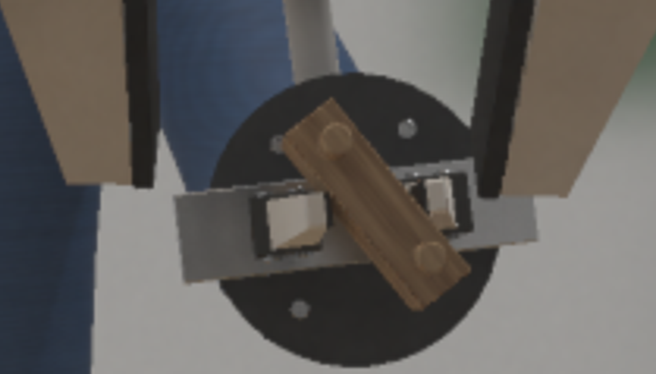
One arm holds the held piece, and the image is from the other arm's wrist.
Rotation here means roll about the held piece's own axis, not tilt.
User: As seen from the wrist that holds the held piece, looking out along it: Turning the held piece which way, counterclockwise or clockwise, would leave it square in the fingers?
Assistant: counterclockwise

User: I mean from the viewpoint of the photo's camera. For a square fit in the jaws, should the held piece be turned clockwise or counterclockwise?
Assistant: clockwise

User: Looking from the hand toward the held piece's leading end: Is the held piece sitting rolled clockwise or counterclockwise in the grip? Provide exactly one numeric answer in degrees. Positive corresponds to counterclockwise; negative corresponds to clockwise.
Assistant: -32

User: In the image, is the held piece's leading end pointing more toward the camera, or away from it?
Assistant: toward
